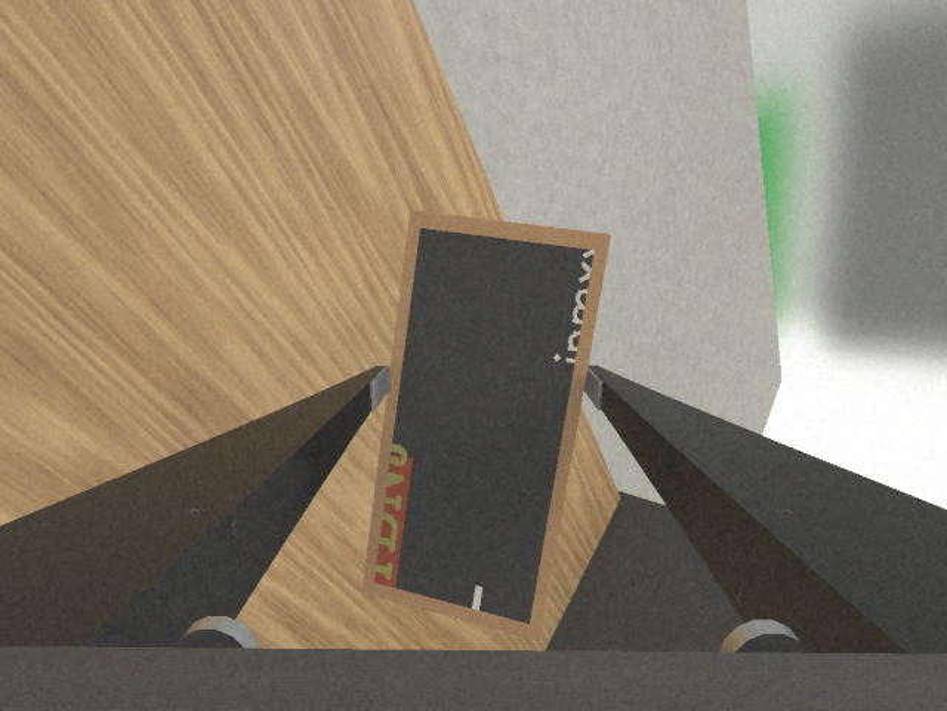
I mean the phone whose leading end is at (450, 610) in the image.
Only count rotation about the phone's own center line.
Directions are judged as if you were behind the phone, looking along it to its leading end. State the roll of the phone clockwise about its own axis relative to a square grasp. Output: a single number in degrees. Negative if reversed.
11
